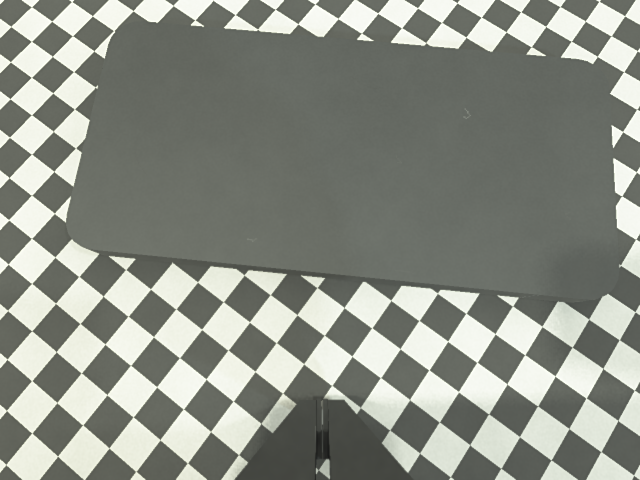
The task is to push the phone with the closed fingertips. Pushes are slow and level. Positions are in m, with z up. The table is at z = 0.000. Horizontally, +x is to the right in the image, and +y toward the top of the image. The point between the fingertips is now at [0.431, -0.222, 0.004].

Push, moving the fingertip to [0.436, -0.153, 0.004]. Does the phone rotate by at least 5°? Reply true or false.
false
